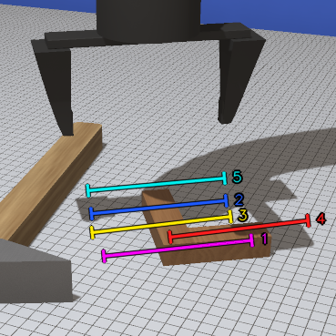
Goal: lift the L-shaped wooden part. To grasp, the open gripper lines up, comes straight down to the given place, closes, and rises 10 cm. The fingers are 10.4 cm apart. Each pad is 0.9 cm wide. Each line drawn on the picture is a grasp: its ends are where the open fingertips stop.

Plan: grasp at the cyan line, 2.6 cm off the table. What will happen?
A finger catches its edge, and pushes it aside.
